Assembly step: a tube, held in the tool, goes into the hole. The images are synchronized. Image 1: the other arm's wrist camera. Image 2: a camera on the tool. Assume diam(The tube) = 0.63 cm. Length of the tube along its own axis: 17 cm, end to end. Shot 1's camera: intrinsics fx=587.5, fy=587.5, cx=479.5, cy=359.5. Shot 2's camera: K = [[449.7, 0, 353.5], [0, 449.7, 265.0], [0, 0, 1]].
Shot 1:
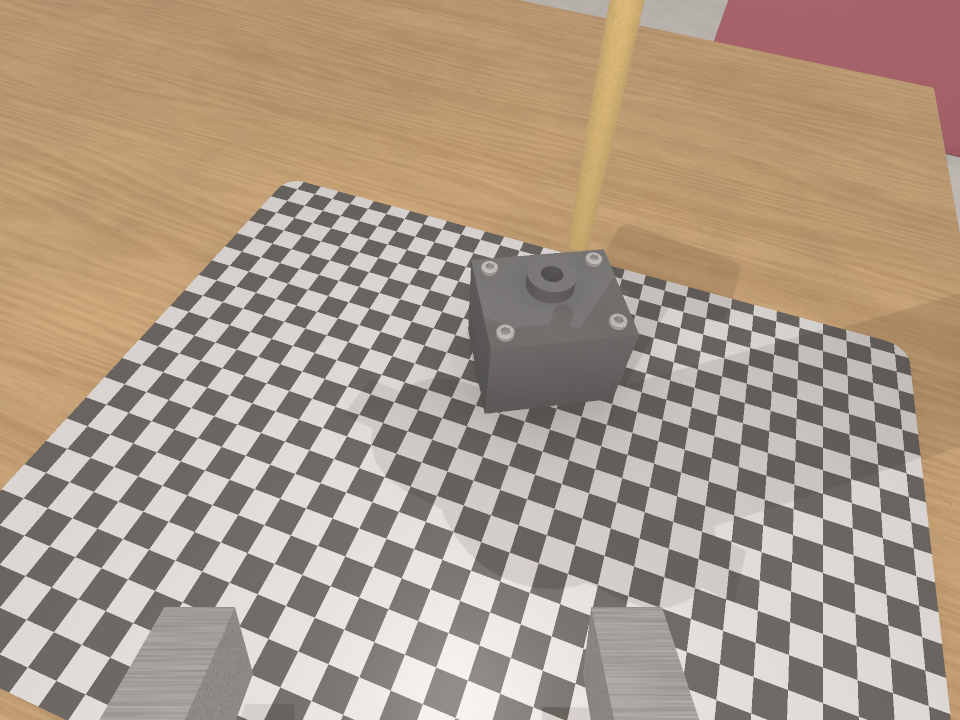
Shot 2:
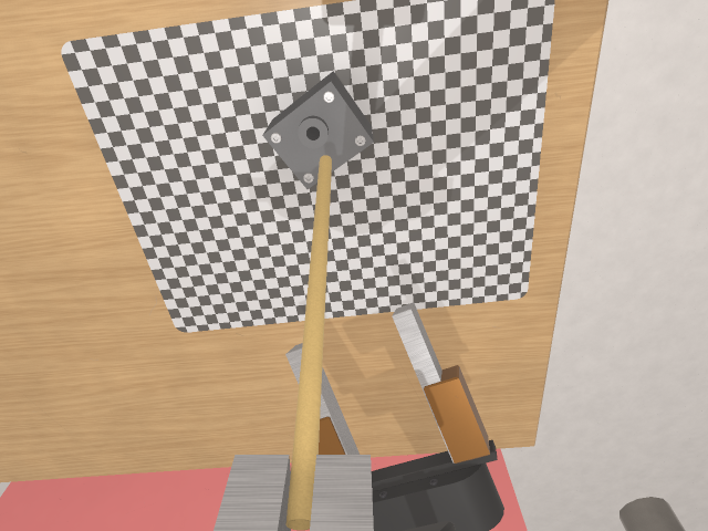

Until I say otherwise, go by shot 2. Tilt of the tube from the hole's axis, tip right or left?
Left

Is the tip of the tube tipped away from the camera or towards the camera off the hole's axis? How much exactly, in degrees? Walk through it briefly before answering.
If it were straight, the tube would be seen about 18° from end-on
It's seen about 27° from end-on
Its tail end leans 27 - 18 = 9° away from the camera, so its tip points towards the camera
Answer: 9° towards

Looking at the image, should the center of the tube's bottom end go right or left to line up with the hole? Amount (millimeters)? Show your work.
Tip at x=325, y=160, hole at x=313, y=133
Gap along the axis ≈ 23.1 mm
Pushed straight in, it lands at x=327, y=147
Its miss has a component of 17.3 px right
Scale that way ≈ 1.84 px/mm
Offset = 17.3 / 1.84 = 9.4 mm
Answer: 9.4 mm left

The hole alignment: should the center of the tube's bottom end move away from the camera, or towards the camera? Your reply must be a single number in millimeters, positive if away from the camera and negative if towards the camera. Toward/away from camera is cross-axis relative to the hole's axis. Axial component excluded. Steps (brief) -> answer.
Shot 2: tip at x=325, y=160, hole at x=313, y=133
Shot 1: tip at x=578, y=242, hole at x=552, y=274
Let g be the gap along the axis, d the offset away from shot 2's camera, and s the offset to the right in shot 2
s ≈ 9.4 mm
In shot 2 it looks 10.9 mm out along the axis: 0.27 g + 0.96 d - 0.07 s = 10.9
In shot 1 it looks 10.1 mm out along the axis: 0.72 g - 0.61 d - 0.33 s = 10.1
Solving: g = 23.0 mm, d = 5.6 mm
Answer: -5.6
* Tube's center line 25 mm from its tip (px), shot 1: x=591, y=177
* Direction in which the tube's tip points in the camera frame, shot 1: [0.02, 0.47, 0.88]
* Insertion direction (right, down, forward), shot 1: [-0.04, 0.60, 0.80]
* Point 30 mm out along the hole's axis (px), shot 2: x=308, y=150
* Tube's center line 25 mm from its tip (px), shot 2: x=324, y=186
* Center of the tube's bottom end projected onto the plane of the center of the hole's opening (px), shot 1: x=565, y=297
